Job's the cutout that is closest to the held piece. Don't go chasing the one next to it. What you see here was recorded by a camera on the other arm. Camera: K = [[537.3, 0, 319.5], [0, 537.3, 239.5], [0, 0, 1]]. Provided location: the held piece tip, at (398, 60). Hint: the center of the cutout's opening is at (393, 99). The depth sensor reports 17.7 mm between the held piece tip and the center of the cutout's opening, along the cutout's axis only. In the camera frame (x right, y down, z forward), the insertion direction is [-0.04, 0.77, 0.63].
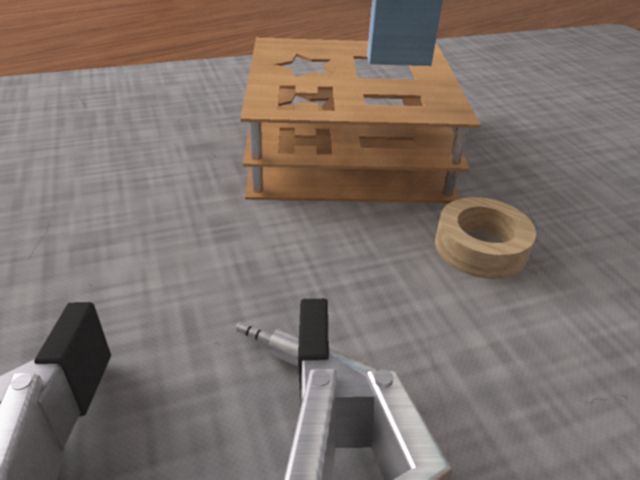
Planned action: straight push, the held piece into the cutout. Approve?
Yes. It's lined up and straight, so slide it straight in.
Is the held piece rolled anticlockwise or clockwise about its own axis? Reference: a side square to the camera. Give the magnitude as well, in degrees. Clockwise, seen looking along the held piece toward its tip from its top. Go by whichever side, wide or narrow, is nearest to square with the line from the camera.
anticlockwise, 10.8 degrees
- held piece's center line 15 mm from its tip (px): (403, 23)
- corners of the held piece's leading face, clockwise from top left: (366, 54), (427, 56), (431, 66), (369, 64)
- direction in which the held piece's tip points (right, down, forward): [-0.04, 0.77, 0.63]
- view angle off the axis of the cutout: 65.8 degrees
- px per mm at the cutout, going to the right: 2.3
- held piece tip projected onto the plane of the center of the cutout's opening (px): (393, 99)
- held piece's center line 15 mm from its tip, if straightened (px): (403, 23)
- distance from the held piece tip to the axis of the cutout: 0 mm
